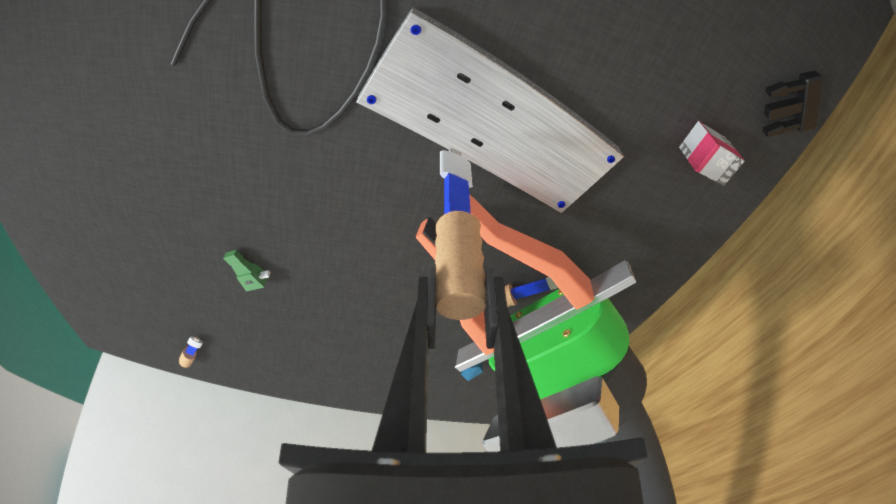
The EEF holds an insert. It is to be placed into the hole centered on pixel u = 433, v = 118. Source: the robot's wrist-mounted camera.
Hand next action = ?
Turn the insert 4° clockwise, as seen from its back end. Move the insert 10 mm to the left and 6 mm nearer to the camera. Then push it straight in.

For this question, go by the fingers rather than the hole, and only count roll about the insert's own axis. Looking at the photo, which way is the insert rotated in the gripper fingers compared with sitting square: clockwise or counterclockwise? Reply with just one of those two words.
clockwise

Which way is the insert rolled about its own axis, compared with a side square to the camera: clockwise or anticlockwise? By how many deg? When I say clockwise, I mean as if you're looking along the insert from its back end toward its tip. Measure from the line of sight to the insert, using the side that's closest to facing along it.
clockwise, 32°

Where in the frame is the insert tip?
[455, 151]

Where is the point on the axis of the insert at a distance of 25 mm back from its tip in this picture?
[456, 186]

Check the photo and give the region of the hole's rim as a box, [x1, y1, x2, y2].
[427, 113, 440, 122]

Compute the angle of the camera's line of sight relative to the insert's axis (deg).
35°

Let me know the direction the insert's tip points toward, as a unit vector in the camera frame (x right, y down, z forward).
[0.00, -0.75, 0.66]

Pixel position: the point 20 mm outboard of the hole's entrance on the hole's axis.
[432, 140]

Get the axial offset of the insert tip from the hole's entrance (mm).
20 mm

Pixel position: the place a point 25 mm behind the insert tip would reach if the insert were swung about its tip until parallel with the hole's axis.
[456, 186]

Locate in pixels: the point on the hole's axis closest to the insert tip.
[432, 140]

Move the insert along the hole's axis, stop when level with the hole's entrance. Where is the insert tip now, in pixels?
[454, 129]
